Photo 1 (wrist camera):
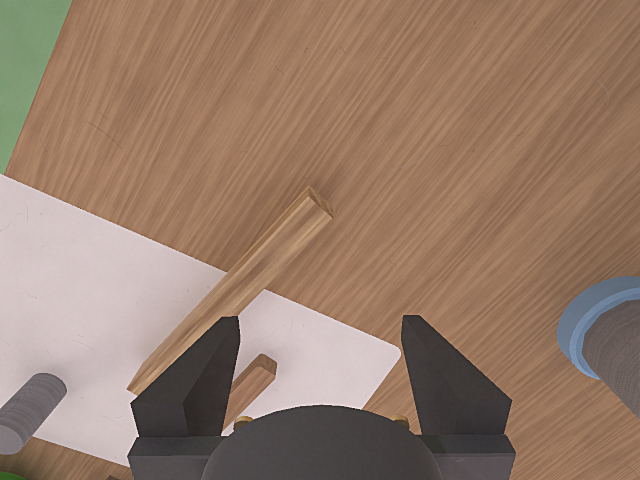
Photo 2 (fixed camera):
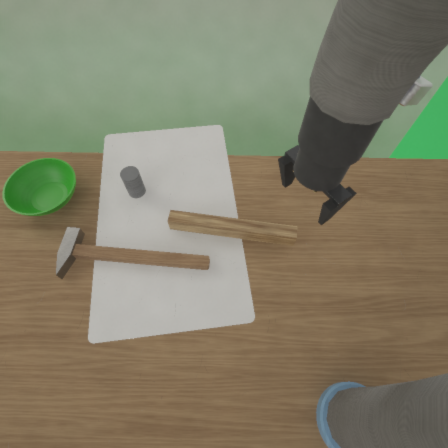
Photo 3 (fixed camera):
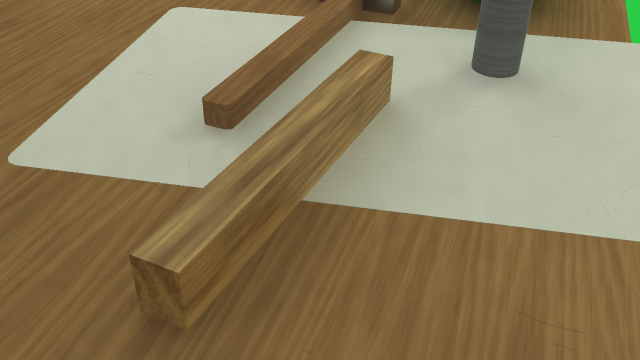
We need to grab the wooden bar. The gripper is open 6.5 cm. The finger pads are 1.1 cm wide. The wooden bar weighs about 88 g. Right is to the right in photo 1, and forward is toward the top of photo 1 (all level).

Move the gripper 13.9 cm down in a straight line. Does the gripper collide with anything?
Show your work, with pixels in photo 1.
Path of the gripper's tip: [320, 327] to [319, 215]
Height above the table: 13.5 cm to -0.4 cm
After 10.6 cm, a finger hits the wooden bar at [268, 238].
Answer: Yes.
